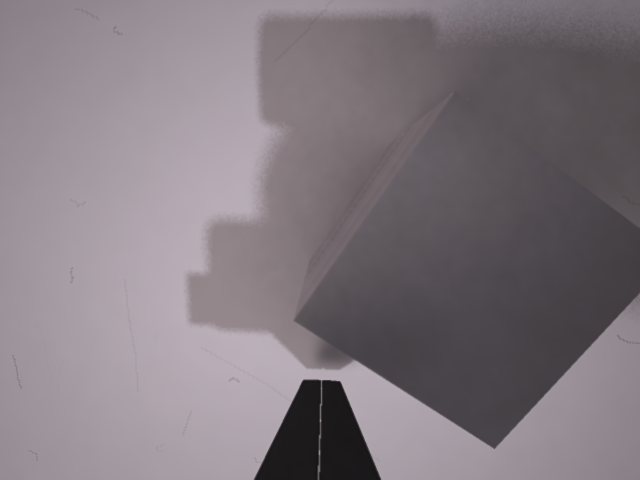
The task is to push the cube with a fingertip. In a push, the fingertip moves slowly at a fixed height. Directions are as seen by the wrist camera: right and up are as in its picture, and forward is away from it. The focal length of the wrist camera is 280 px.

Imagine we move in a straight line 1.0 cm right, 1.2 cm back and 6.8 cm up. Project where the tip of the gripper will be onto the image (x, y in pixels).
[350, 209]

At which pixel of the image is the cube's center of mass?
[429, 258]

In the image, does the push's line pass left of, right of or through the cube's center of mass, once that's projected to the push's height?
Left of it

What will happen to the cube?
It slides, and turns clockwise by about 35° (seen from above).

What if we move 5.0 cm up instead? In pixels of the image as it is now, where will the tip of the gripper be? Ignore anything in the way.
[321, 257]

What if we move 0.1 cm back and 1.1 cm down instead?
[321, 417]
